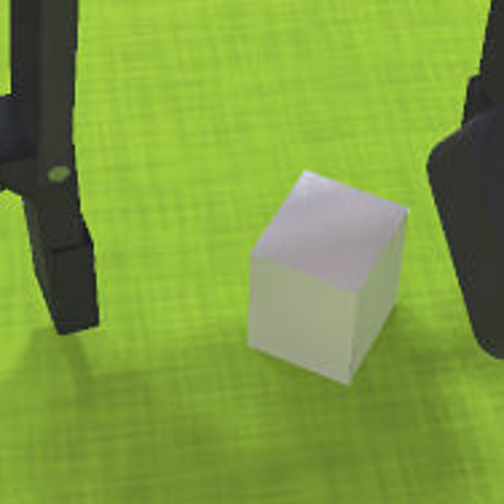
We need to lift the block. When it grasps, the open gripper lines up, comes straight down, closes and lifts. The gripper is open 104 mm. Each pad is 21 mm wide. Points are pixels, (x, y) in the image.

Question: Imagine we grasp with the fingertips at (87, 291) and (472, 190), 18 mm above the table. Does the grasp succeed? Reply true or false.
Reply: false
